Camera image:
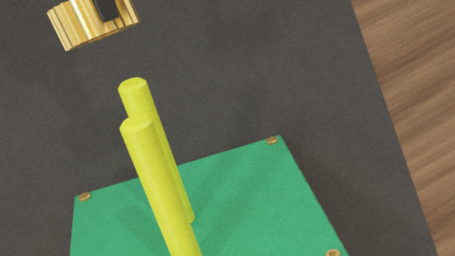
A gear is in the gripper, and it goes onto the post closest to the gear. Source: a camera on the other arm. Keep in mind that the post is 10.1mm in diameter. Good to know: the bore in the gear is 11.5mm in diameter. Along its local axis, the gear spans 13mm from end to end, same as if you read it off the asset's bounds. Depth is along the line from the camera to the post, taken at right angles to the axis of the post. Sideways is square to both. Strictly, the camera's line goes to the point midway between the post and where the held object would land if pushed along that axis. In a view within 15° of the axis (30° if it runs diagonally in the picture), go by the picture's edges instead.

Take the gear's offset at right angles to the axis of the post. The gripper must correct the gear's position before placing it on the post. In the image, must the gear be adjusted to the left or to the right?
To the right
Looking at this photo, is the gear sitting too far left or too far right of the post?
It's sitting too far left.
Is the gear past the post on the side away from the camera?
Yes
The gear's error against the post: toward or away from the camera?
Away
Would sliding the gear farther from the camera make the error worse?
Yes
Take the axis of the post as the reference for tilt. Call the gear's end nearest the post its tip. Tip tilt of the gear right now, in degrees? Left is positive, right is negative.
-4°
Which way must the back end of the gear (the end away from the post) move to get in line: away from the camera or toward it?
Toward it
